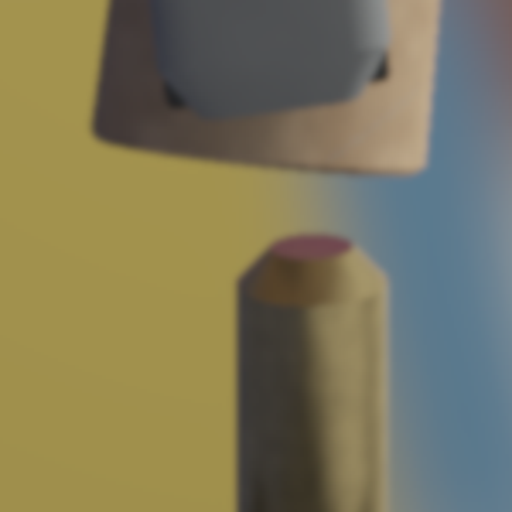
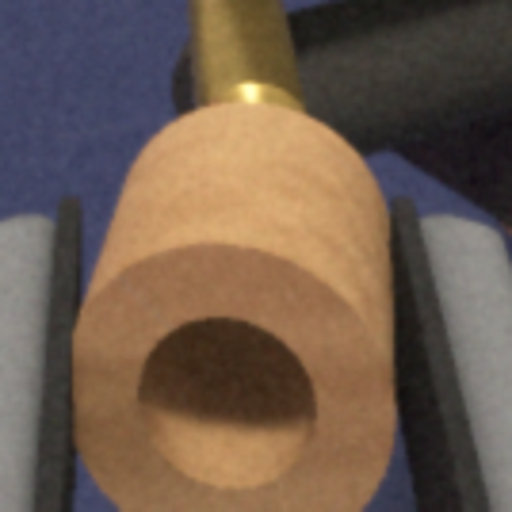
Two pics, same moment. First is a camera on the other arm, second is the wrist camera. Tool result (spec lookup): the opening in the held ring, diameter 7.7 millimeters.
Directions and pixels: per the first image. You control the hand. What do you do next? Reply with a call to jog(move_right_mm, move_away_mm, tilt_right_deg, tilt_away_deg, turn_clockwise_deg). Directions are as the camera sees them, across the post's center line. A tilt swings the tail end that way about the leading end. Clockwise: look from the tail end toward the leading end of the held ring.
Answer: jog(2.3, -0.3, -6, -10, 0)
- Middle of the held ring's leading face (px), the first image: x=256, y=154
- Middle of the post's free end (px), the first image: x=311, y=246
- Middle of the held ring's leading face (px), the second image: x=253, y=230
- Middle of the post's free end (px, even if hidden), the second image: x=255, y=149
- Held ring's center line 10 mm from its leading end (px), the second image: x=235, y=344
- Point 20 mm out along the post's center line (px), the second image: x=295, y=432
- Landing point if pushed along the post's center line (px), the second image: x=248, y=187
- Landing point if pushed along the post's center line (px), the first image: x=256, y=244
